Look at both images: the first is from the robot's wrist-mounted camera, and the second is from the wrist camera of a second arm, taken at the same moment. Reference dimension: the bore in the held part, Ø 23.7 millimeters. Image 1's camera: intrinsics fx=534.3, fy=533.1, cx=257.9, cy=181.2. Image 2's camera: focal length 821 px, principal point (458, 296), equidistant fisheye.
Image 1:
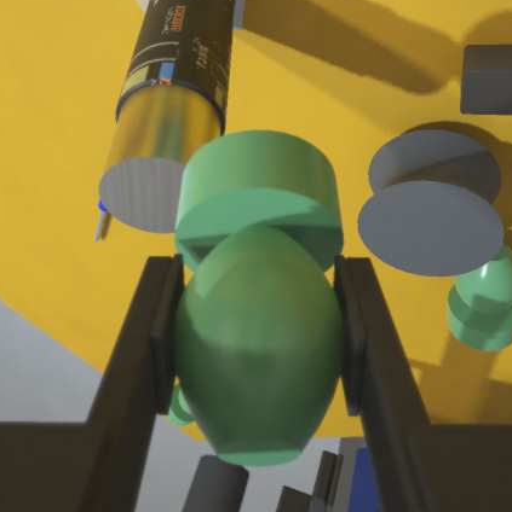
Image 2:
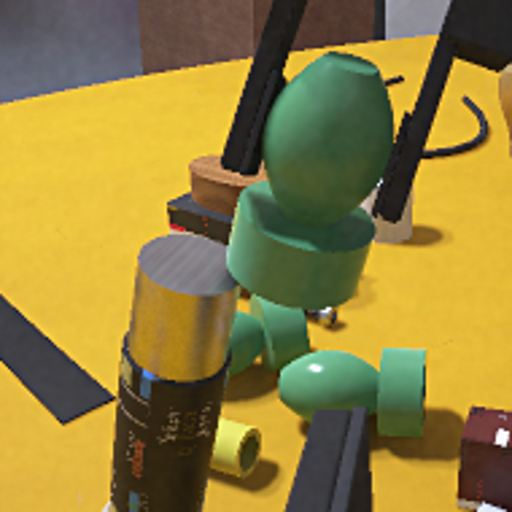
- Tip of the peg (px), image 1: (156, 198)
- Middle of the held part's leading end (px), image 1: (259, 186)
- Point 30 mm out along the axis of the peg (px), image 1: (131, 332)
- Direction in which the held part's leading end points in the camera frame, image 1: [0.00, -0.72, 0.69]
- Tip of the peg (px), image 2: (191, 263)
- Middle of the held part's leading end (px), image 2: (292, 269)
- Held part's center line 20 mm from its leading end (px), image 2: (314, 189)
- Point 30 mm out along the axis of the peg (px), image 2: (216, 135)
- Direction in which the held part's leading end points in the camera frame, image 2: [-0.32, 0.81, 0.49]
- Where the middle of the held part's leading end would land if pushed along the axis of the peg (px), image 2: (290, 278)
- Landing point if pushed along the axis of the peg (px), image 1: (259, 178)
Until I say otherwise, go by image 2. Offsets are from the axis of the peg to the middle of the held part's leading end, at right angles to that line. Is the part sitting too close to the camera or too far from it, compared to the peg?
Too far
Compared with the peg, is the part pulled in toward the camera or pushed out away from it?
Pushed out
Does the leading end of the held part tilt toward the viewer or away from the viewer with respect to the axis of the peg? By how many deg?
0°
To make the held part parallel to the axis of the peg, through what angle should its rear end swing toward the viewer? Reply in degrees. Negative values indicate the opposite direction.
0
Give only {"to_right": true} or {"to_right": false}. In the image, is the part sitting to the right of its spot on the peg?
{"to_right": true}
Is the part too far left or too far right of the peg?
right
